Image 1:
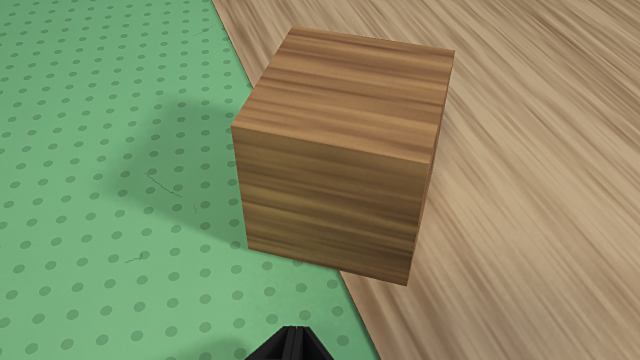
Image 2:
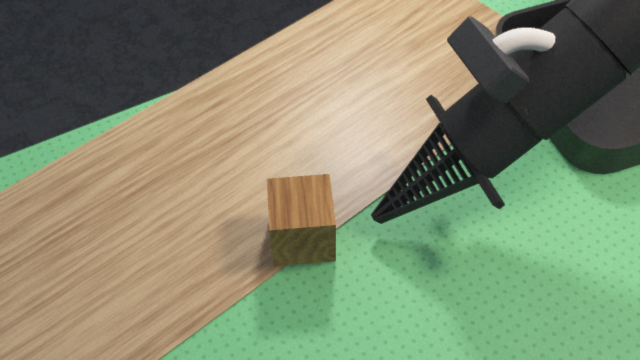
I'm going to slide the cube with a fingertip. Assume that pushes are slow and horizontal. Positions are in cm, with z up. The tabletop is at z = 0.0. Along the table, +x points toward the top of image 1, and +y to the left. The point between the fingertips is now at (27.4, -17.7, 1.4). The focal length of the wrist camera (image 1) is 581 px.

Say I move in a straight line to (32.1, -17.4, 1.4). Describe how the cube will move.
It slides, and turns clockwise by about 15° (seen from above).
